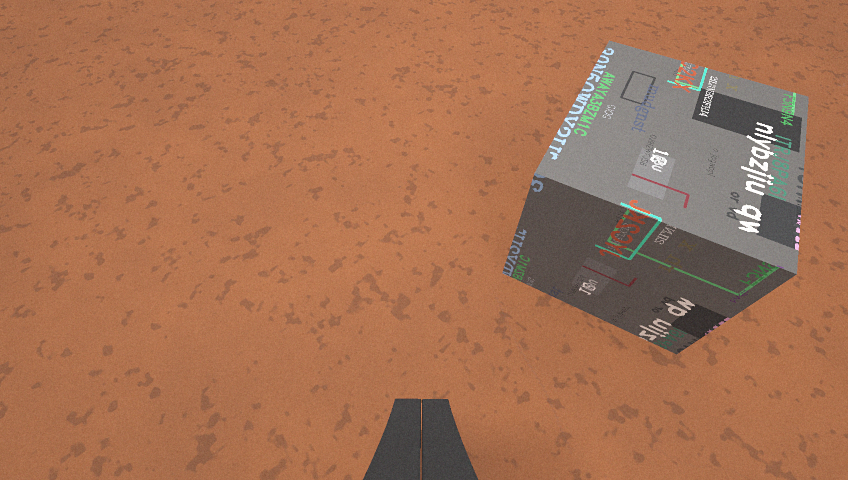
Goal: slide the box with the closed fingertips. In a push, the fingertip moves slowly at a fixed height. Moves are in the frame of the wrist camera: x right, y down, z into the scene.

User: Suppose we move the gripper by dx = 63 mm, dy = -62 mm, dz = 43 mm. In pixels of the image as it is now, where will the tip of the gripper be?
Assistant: [595, 188]

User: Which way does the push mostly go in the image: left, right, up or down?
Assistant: up

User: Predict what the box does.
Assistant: It slides, and turns clockwise by about 10° (seen from above).

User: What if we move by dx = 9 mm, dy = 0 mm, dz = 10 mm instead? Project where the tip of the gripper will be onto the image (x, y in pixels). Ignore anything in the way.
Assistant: [454, 391]

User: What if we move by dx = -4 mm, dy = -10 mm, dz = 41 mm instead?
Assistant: [411, 332]

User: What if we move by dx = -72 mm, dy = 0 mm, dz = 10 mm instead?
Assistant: [169, 391]

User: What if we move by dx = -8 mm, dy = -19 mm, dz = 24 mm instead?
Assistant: [395, 317]

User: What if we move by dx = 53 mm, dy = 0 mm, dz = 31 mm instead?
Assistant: [579, 368]

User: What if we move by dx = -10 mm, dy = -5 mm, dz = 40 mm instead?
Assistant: [393, 347]
